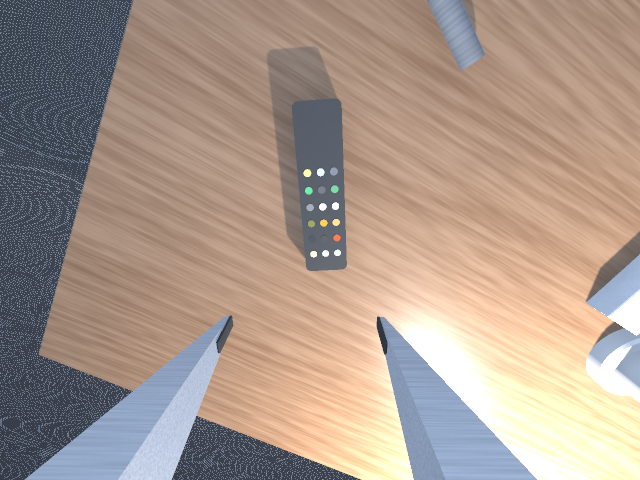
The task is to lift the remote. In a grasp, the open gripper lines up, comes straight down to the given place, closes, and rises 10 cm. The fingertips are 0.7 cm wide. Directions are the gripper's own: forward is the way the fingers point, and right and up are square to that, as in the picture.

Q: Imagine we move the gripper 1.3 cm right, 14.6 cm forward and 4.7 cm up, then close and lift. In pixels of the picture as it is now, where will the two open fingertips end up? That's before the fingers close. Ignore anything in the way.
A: (286, 186) and (366, 186)

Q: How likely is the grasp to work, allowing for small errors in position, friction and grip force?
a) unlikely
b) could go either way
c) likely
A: c

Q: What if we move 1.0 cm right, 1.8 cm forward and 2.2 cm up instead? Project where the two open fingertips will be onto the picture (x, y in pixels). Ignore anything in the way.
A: (254, 268) and (390, 268)

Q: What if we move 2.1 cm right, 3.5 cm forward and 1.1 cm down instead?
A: (280, 301) and (396, 302)
